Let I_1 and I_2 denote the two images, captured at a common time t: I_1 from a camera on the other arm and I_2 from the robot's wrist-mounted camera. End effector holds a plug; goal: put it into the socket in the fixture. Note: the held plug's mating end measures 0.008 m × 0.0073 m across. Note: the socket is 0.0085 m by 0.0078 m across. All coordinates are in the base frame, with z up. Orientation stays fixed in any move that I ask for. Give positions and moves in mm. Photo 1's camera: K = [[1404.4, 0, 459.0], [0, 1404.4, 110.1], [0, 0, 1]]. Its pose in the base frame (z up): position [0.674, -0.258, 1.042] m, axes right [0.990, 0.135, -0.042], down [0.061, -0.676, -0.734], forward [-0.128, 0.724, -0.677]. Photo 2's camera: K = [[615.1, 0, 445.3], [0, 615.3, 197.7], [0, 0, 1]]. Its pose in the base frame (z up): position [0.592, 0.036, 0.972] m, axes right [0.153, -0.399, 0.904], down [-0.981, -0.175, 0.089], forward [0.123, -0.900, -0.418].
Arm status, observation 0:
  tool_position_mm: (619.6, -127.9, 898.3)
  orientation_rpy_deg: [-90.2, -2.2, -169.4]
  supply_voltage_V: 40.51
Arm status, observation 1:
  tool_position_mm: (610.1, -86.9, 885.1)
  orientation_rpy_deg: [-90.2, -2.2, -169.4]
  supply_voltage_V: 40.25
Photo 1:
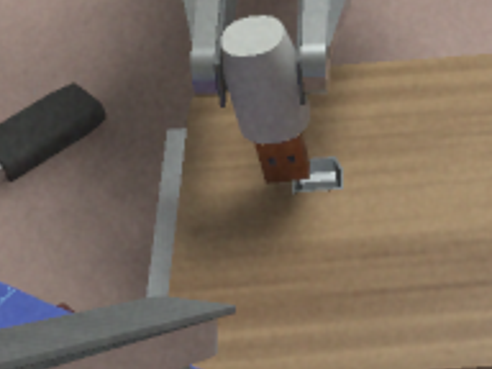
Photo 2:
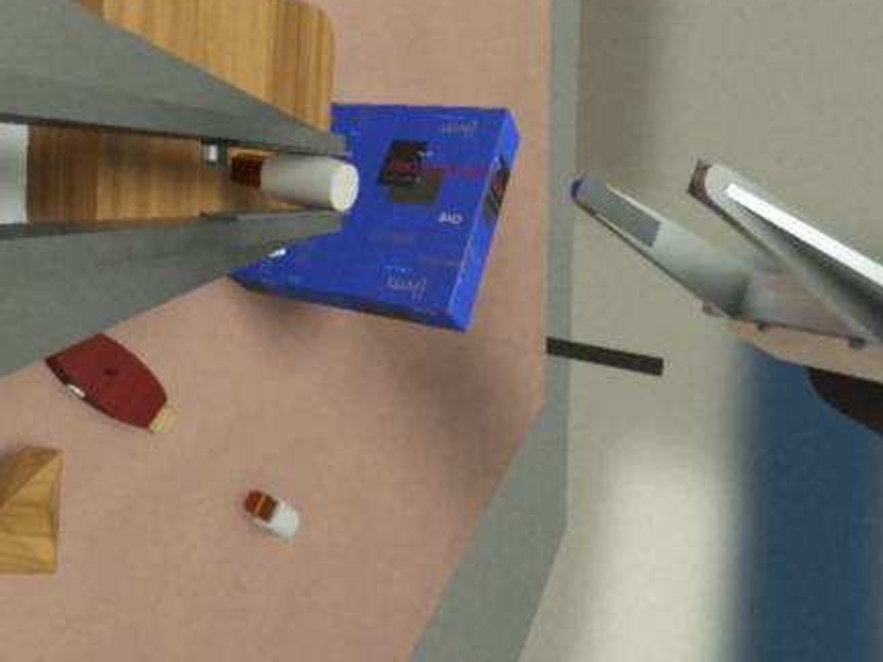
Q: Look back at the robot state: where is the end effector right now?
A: (610.1, -86.9, 885.1)

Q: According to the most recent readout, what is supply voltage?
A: 40.25 V

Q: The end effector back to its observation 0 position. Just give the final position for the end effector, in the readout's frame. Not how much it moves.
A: (619.6, -127.9, 898.3)

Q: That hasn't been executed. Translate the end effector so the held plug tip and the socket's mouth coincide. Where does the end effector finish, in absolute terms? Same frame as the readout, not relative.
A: (614.1, -82.7, 879.7)
